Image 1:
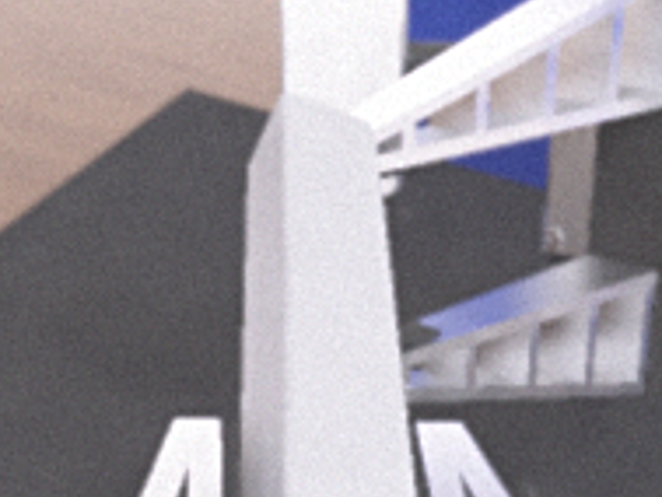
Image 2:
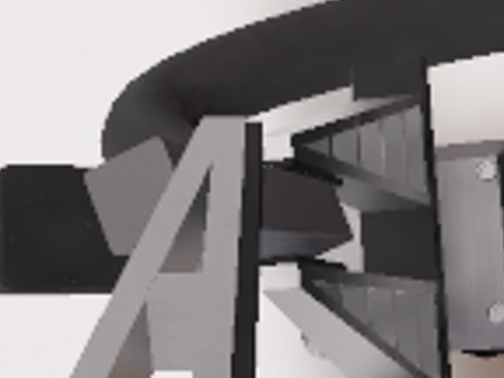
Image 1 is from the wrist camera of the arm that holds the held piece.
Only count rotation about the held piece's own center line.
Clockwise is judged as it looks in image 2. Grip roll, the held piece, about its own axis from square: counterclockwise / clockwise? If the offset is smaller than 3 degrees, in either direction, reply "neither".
Counterclockwise

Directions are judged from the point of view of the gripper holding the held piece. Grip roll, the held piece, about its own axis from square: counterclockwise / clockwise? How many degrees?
19 degrees clockwise

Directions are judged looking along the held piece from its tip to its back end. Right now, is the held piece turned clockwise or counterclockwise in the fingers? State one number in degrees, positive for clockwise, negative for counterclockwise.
-19

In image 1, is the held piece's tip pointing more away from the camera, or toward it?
Away
